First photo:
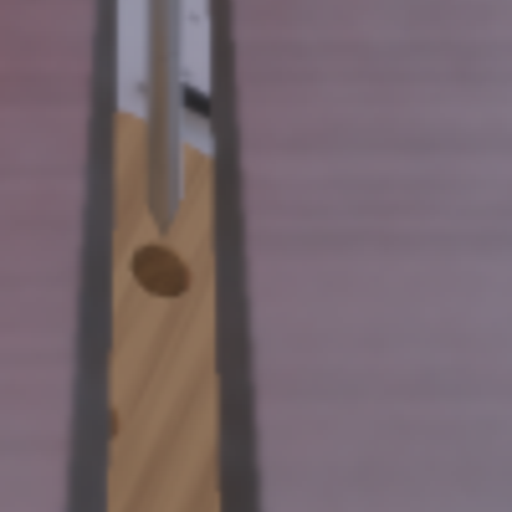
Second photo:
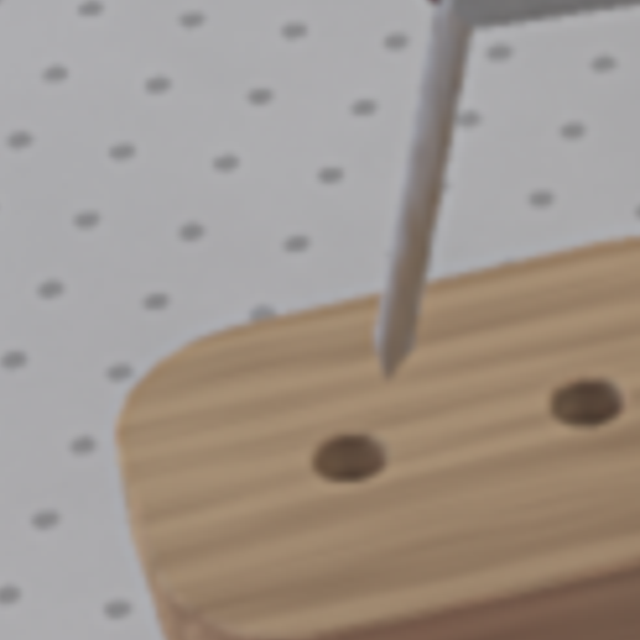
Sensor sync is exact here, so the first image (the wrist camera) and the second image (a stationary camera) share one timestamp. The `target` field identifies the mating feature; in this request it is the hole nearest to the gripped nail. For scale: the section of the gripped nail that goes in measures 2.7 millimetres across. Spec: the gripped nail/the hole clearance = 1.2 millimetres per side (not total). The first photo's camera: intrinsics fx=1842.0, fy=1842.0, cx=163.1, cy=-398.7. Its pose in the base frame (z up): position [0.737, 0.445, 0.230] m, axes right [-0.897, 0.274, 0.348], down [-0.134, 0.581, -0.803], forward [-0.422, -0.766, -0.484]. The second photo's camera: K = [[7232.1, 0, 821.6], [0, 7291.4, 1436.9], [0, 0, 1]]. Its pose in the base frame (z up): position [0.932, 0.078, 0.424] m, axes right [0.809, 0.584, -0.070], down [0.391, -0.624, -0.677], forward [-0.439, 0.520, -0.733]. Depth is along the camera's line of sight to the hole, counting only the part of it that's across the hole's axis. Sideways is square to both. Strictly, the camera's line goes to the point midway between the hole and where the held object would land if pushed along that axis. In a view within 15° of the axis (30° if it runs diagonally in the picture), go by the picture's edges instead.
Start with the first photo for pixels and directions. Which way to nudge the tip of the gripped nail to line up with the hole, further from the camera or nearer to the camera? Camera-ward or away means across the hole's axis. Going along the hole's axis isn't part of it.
further
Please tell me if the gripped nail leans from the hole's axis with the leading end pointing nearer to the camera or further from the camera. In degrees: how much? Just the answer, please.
further, 9°
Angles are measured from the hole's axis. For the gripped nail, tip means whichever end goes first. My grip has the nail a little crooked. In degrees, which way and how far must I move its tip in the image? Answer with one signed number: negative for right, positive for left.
18°
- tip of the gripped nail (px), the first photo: [163, 236]
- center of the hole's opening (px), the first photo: [160, 269]
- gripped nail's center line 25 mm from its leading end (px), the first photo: [163, 15]
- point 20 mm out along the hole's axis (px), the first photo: [247, 113]
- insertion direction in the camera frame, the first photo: [-0.35, 0.80, 0.48]
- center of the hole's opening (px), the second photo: [350, 456]
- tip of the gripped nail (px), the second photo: [387, 377]
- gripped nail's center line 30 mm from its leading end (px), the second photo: [437, 105]
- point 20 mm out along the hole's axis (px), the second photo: [314, 221]
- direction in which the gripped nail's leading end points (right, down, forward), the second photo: [-0.16, 0.45, 0.88]
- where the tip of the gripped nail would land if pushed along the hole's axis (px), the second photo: [399, 456]
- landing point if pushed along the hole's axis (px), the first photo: [135, 287]
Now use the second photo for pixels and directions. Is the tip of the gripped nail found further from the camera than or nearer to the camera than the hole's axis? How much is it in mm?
nearer, 0.8 mm
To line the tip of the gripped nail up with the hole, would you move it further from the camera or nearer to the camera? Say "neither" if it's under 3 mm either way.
neither
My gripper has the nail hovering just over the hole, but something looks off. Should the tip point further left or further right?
Further right.
